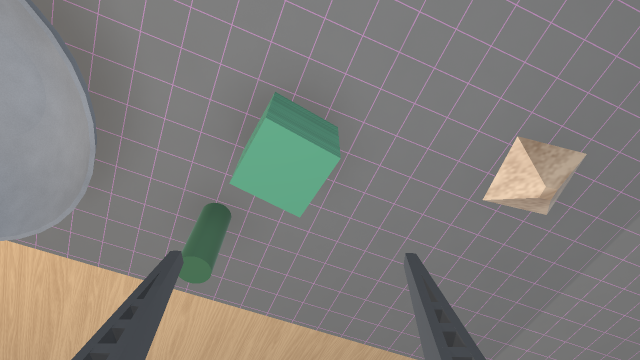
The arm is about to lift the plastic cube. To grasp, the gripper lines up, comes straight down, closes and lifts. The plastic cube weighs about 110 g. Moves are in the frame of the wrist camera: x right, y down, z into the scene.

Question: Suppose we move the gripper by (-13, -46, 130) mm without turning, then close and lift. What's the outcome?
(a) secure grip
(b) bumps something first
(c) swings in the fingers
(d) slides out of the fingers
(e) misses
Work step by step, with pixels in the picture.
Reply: Open fingertips: (229, 155) and (346, 156)
Their height above the table: 11 mm
Way in: clear.
The fingers overlap it by 39 mm from their tips.
Width at the pads: 61 mm
Once gripped, the pads press on it about 15° from head-on.
Weight: about 110 g
Center of mass: (287, 153), 11 mm horizontally from the middle of where it's gripped
The pads can hold that.
Answer: a

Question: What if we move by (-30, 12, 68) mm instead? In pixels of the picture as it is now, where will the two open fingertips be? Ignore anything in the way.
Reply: (171, 254) and (323, 256)

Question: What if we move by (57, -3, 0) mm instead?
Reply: (335, 248) and (557, 251)

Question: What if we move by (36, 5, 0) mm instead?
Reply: (278, 271) and (500, 273)

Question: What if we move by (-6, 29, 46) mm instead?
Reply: (202, 296) and (371, 298)
